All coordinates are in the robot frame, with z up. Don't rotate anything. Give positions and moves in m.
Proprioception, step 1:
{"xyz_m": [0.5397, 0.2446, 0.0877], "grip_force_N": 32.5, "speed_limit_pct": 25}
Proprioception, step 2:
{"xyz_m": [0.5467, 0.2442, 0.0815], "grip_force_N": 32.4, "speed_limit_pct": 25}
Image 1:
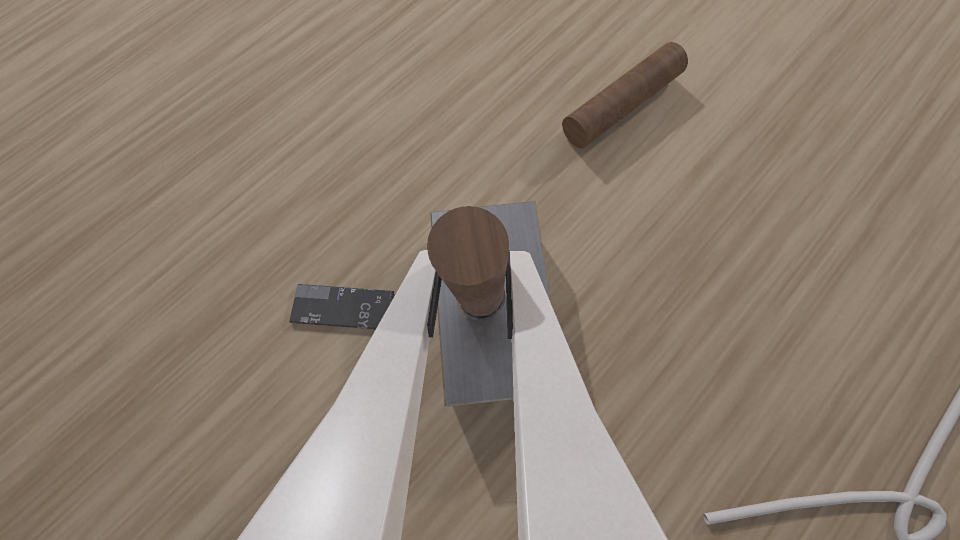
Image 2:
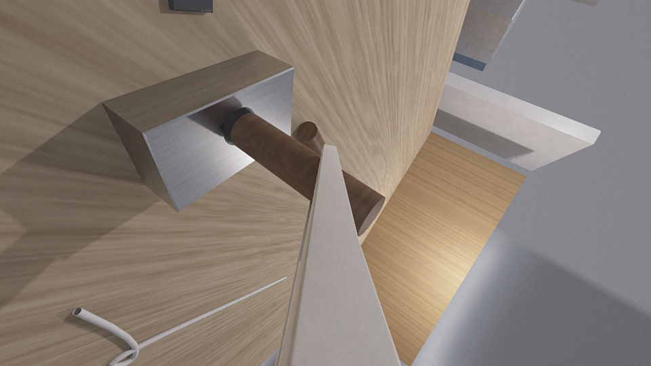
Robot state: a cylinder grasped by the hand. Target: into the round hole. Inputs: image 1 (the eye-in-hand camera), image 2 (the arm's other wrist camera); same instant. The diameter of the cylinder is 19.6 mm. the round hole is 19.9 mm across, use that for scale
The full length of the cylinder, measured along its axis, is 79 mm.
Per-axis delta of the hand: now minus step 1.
[0.0070, -0.0004, -0.0062]

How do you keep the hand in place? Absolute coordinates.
[0.5467, 0.2442, 0.0815]
